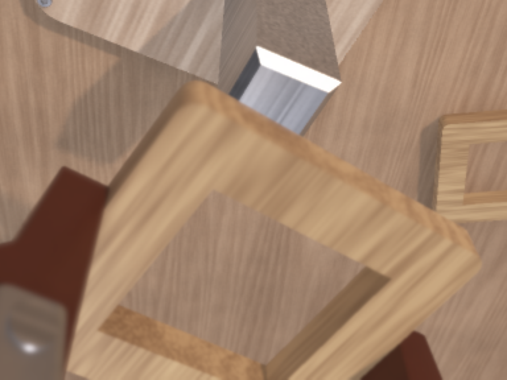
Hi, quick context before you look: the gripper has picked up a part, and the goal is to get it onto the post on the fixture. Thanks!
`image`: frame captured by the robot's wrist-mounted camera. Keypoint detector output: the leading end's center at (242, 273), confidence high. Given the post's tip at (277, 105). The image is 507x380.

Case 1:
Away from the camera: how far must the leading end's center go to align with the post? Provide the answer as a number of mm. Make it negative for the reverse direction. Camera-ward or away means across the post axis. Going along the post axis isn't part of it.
+4.7
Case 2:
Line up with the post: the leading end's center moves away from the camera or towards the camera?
Away
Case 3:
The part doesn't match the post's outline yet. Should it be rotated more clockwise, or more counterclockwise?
It should be rotated more counterclockwise.
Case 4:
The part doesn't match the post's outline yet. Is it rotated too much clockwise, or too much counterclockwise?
It's rotated too much clockwise.
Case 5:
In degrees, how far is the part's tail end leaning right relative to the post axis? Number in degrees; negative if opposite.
+3
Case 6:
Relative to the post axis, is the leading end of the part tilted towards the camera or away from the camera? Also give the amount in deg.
Away, 6°
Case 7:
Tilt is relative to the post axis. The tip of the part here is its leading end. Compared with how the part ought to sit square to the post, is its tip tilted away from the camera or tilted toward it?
Away from the camera
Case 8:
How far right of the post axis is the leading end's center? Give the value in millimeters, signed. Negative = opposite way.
-6.3
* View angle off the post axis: 38°
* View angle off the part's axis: 46°
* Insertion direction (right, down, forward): [-0.02, -0.56, 0.83]
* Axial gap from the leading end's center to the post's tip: 44.1 mm
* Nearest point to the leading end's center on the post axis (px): (287, 294)
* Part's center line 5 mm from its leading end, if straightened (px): (241, 305)
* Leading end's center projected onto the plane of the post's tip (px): (245, 87)
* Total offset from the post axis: 7.9 mm
